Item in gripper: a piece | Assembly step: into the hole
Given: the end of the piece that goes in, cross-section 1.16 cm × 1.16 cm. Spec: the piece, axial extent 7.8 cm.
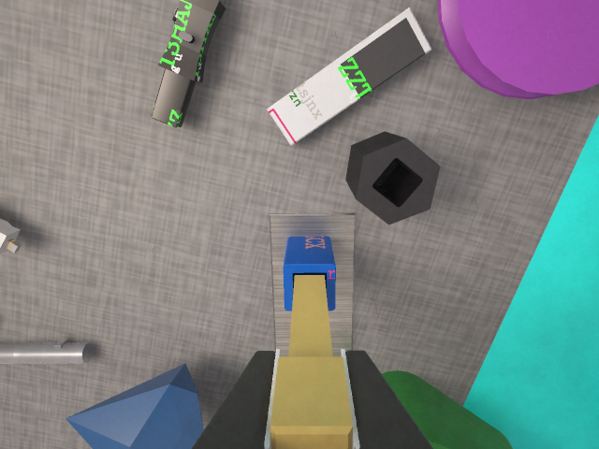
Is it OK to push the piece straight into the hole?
Yes. It's lined up and straight, so slide it straight in.
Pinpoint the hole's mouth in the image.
(309, 288)
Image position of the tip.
(309, 288)
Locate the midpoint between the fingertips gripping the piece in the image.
(310, 364)
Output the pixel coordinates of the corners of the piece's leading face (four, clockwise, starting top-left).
(294, 275), (324, 274), (324, 301), (295, 301)
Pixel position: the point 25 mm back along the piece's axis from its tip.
(310, 322)
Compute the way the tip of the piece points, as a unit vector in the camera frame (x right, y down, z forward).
[0.02, -0.29, 0.96]
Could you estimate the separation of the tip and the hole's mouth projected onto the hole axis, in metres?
0.0002
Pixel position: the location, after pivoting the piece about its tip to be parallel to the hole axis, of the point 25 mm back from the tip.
(310, 322)
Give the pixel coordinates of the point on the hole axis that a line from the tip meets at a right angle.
(309, 288)
